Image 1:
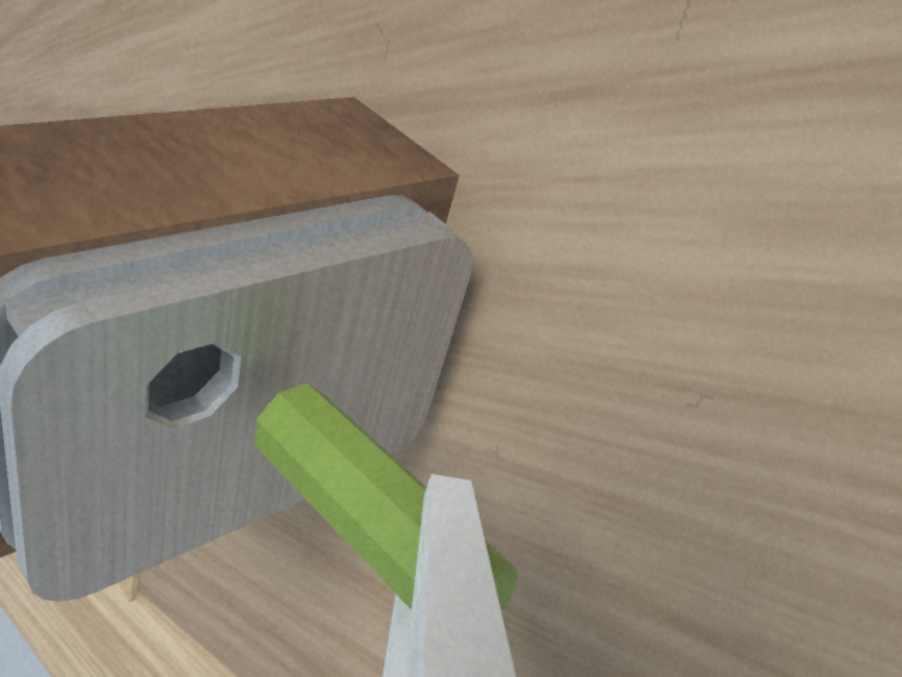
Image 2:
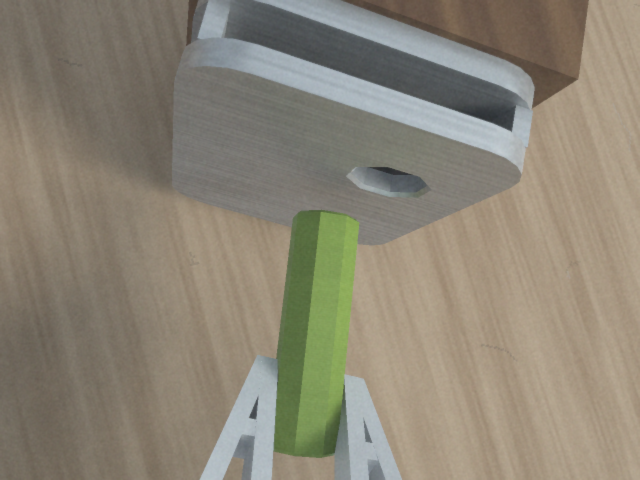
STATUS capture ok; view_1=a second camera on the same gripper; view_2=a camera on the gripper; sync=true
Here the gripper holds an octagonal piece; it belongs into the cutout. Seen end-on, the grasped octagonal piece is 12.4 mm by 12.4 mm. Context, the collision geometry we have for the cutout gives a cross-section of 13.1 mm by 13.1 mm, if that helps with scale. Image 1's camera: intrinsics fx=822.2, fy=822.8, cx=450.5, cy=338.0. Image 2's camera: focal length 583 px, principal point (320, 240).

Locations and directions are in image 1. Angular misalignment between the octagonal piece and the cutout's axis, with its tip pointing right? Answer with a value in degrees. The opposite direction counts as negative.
-4
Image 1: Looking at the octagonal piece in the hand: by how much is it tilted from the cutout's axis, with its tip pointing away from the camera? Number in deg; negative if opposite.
5
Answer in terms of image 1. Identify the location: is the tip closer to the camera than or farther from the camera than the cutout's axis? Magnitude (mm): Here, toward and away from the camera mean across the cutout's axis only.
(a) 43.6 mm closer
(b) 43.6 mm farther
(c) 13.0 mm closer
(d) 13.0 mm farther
d
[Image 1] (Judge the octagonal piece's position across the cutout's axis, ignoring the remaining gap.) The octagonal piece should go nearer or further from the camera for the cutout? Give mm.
Nearer, 13.0 mm.
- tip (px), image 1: (288, 417)
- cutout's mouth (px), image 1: (194, 386)
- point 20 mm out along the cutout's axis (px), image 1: (267, 477)
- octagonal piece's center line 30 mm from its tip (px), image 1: (410, 536)
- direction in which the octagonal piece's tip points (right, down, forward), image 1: [-0.67, -0.49, 0.56]
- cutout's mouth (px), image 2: (388, 182)
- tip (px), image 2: (326, 217)
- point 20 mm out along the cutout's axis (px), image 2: (366, 289)
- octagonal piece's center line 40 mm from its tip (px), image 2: (303, 425)
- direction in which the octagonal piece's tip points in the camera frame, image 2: [0.11, -0.98, 0.19]
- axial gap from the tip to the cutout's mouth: 5.8 mm
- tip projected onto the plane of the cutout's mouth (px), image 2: (332, 190)
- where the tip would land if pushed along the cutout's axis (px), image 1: (268, 394)
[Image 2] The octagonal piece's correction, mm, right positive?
10.2 mm
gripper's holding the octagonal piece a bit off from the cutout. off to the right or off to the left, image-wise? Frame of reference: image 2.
to the left
